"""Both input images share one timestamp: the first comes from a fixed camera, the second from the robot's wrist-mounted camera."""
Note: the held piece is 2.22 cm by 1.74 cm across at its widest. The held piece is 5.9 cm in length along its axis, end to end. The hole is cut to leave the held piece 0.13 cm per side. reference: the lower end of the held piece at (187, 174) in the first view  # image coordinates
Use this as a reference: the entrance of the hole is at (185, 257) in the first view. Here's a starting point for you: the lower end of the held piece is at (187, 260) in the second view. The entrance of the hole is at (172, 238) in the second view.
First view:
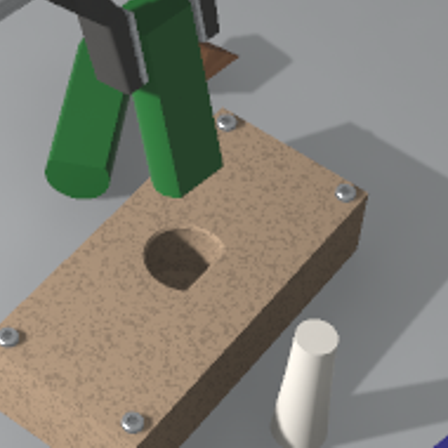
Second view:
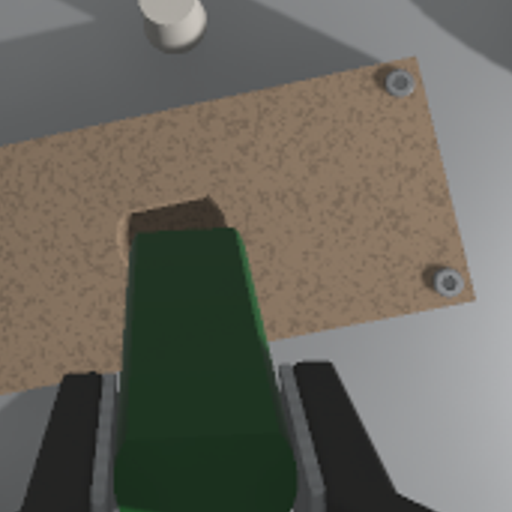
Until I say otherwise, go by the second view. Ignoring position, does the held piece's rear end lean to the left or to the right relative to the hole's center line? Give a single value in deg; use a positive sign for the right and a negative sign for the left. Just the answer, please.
3
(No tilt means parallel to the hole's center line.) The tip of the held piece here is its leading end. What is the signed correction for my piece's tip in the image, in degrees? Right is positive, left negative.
3°
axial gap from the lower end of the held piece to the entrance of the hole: 43.2 mm
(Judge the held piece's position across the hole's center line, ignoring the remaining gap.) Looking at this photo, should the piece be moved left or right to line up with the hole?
It should be moved left.
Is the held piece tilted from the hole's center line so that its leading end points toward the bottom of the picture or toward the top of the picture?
up
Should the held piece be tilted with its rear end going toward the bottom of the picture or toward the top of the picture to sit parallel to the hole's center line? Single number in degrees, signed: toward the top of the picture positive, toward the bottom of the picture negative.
17
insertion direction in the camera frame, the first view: [-0.05, 0.75, 0.66]
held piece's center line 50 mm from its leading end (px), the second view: (201, 434)
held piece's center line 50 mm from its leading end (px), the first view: (158, 38)
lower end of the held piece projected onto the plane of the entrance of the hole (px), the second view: (192, 233)
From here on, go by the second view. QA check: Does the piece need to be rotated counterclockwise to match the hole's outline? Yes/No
Yes
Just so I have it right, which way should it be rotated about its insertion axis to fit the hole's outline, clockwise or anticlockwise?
Anticlockwise
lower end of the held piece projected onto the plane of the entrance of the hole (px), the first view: (176, 266)
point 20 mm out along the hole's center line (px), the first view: (190, 215)
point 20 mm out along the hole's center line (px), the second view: (168, 249)
